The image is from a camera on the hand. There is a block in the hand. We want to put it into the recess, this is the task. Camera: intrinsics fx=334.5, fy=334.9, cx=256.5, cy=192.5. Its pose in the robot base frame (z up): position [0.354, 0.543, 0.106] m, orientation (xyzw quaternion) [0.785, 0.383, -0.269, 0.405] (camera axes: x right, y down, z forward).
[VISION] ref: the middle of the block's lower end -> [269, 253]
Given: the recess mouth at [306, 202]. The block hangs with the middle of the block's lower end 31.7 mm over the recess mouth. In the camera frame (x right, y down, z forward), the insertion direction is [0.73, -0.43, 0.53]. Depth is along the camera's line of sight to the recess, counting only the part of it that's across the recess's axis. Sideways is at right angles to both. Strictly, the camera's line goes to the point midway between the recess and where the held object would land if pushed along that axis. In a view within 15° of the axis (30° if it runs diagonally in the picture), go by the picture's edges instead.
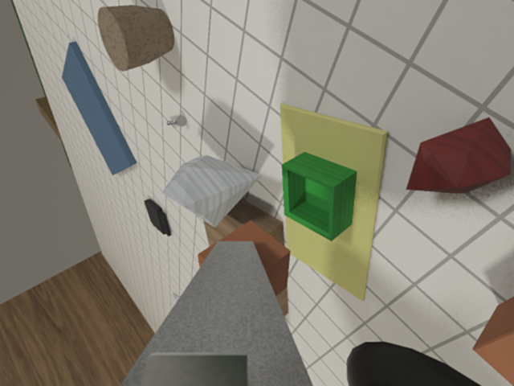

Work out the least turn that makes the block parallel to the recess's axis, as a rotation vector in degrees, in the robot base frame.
[0, 0, 0]

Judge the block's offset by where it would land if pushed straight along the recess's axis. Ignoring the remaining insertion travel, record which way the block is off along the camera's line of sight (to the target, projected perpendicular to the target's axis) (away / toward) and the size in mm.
Toward, 7 mm

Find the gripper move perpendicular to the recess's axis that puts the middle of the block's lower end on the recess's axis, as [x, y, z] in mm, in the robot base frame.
[-7.6, -7.0, 0.0]

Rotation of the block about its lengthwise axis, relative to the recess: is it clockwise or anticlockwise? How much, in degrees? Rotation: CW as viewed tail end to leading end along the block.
7° clockwise

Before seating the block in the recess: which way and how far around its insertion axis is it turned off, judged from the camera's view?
clockwise 7°

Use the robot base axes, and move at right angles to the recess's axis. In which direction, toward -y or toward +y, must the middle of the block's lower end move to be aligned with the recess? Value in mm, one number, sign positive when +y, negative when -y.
-7

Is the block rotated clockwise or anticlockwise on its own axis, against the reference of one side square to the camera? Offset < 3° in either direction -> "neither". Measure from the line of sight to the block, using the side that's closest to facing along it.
anticlockwise

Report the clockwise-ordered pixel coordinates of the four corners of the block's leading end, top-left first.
[252, 221], [290, 250], [287, 284], [252, 255]

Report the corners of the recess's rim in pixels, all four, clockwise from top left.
[285, 170], [328, 189], [327, 234], [287, 213]

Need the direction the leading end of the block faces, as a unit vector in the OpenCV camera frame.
[0.73, -0.43, 0.53]

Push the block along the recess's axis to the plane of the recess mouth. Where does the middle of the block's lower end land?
[325, 212]
